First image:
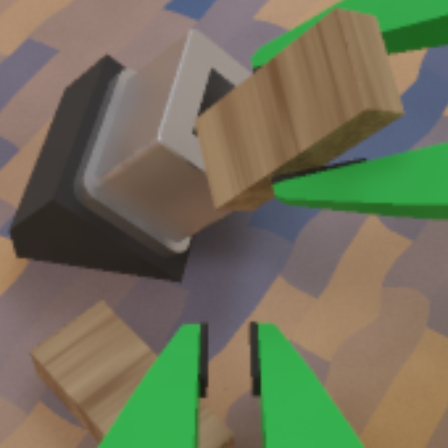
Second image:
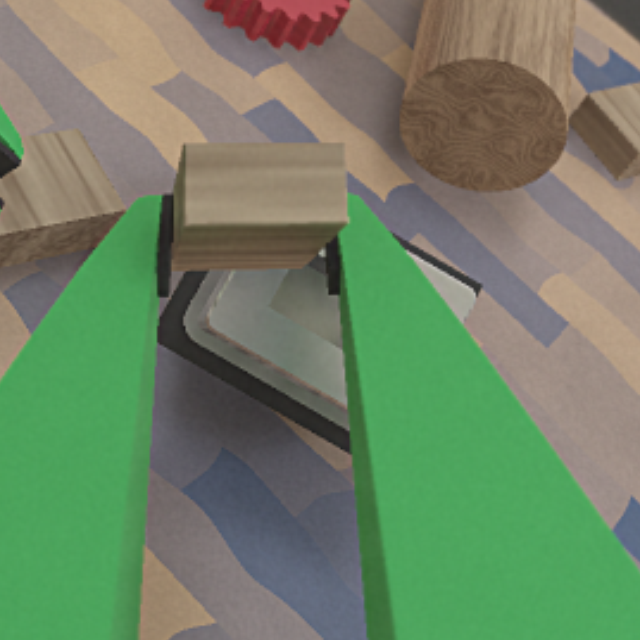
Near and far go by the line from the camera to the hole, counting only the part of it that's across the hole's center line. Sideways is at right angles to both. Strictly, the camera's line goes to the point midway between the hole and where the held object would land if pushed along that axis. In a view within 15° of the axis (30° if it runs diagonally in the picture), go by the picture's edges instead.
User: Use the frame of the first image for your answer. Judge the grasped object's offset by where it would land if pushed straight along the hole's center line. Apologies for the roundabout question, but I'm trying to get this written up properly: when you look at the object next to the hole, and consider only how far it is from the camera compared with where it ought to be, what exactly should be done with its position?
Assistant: Move it farther from the camera
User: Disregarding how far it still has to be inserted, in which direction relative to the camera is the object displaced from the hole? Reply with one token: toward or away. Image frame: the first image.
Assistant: toward
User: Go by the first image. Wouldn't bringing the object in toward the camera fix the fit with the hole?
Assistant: No
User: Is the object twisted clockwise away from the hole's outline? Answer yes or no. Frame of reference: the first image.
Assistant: No
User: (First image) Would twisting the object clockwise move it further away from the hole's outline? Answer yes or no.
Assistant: No
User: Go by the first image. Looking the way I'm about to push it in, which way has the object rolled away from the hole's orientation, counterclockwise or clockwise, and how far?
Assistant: Counterclockwise, 31°.
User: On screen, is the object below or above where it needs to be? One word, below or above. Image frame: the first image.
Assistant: below
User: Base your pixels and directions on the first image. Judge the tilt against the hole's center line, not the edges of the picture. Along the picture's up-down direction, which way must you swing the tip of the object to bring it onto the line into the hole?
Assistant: Upward
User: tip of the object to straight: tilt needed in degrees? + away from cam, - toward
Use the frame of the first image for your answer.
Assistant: -4°
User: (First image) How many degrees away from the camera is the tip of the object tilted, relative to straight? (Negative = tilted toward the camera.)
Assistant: 4°
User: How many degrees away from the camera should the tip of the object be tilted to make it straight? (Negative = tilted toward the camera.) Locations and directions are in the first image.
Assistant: -4°
